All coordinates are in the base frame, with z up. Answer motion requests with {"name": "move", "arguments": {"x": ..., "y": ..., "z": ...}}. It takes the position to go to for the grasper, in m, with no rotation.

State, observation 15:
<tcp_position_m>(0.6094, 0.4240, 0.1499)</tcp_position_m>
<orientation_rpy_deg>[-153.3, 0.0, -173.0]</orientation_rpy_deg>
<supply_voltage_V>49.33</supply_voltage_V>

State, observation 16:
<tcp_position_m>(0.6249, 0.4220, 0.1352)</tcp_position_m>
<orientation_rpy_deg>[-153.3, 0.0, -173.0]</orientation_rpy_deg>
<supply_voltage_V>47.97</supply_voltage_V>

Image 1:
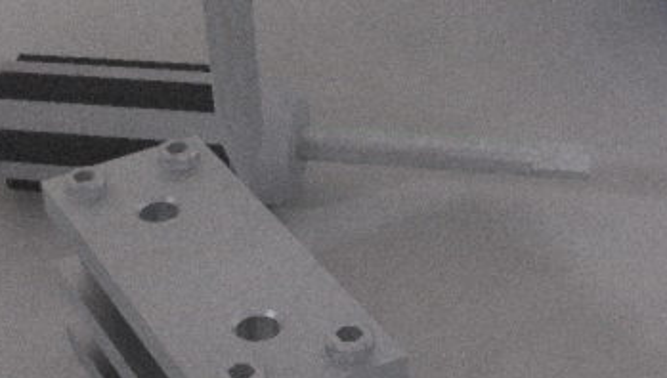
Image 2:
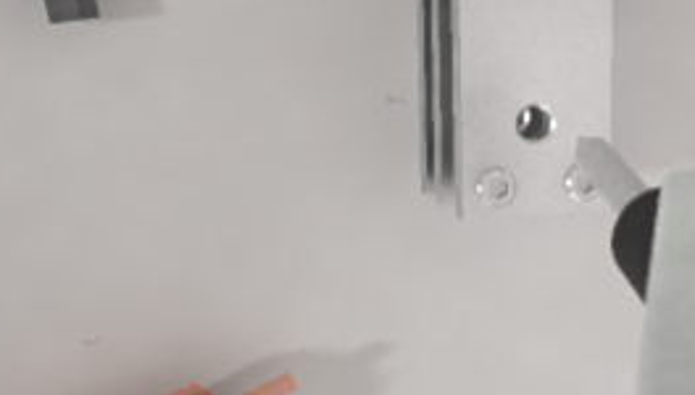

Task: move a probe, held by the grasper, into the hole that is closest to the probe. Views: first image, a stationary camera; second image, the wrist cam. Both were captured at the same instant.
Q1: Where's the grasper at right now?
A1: (0.6249, 0.4220, 0.1352)
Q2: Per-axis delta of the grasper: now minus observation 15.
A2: (0.0155, -0.0020, -0.0147)
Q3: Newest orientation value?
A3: [-153.3, 0.0, -173.0]
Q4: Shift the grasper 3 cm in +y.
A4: {"name": "move", "arguments": {"x": 0.6249, "y": 0.4520, "z": 0.1352}}
